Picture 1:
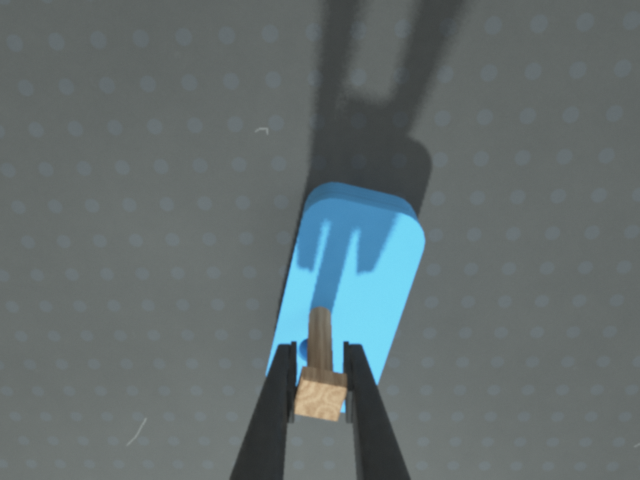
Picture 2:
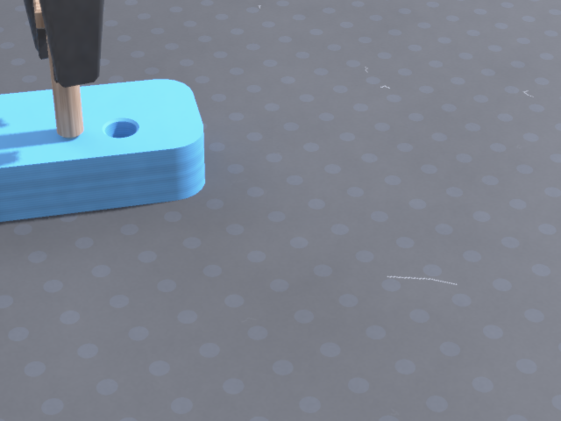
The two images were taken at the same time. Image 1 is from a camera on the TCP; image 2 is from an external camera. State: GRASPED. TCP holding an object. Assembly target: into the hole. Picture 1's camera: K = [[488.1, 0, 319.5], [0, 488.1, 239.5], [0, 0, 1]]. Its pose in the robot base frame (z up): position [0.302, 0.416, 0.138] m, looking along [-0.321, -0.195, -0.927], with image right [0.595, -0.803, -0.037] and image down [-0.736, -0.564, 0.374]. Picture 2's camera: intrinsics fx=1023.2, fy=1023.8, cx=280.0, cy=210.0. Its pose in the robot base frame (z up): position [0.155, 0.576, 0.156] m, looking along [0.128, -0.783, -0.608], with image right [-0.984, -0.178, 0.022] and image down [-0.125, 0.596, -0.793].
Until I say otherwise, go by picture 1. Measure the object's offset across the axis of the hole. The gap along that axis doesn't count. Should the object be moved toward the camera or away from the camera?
away from the camera
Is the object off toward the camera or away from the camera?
toward the camera
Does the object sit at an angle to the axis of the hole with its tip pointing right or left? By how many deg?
left, 2°
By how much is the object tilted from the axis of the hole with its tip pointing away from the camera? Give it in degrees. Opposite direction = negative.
-1
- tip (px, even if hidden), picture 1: (319, 314)
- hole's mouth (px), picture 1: (312, 349)
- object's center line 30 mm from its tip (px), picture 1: (319, 385)
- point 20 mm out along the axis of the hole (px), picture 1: (308, 394)
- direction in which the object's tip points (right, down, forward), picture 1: [0.00, -0.40, 0.92]
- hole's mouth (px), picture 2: (120, 127)
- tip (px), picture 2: (70, 133)
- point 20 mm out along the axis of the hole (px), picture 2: (114, 57)
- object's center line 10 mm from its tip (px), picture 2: (67, 97)
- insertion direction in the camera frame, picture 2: [-0.02, 0.79, 0.61]
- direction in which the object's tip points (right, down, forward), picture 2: [-0.03, 0.82, 0.57]
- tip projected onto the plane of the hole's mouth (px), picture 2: (70, 134)
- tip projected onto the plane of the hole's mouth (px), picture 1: (319, 314)
